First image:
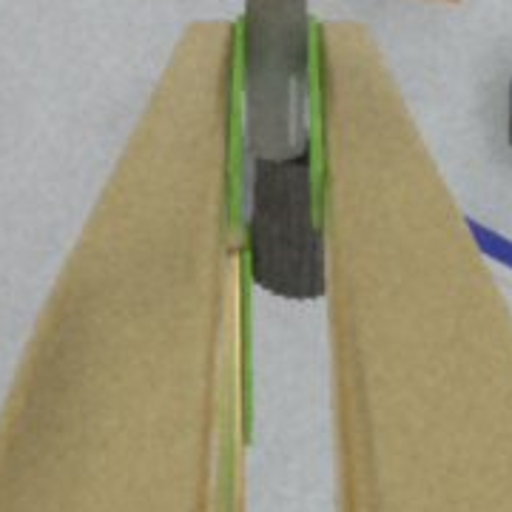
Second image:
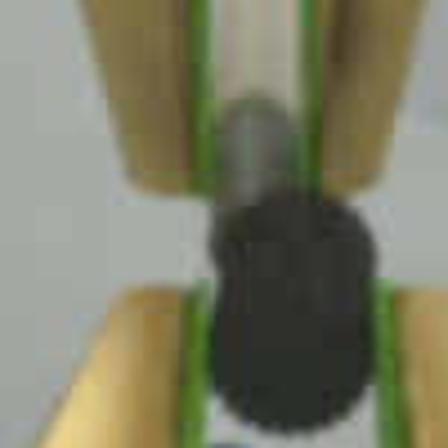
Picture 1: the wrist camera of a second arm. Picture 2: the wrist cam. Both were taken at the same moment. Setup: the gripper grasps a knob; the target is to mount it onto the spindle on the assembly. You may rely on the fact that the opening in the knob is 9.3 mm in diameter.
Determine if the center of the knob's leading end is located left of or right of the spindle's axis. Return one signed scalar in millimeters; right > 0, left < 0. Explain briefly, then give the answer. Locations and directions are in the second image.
Leading end at (299, 253), spindle at (252, 248)
Gap along the axis ≈ 0.8 mm
Pushed straight on, it lands at (299, 249)
Its miss has a component of 47.3 px right
Scale that way ≈ 10.33 px/mm
Offset = 47.3 / 10.33 = 4.6 mm
=> 4.6

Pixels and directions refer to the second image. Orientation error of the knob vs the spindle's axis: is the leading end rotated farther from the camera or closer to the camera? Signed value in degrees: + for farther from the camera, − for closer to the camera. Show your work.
If it were straight, the knob would be seen about 27° from end-on
It's seen about 28° from end-on
Its tail end leans 28 - 27 = 1° farther from the camera, so its leading end points closer to the camera
=> -1

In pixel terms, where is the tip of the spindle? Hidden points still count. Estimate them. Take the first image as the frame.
(275, 145)

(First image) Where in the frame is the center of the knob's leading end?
(306, 150)

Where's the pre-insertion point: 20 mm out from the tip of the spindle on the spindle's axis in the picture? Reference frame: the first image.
(275, 260)

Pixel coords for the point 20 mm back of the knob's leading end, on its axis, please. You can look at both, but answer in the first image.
(298, 263)

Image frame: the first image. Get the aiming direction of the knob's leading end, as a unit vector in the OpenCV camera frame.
[0.06, -0.90, -0.43]

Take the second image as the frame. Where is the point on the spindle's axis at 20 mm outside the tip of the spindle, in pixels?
(248, 350)

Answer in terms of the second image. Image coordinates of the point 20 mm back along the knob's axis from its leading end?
(289, 358)

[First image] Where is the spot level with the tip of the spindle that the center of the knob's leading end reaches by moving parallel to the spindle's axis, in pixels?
(306, 145)
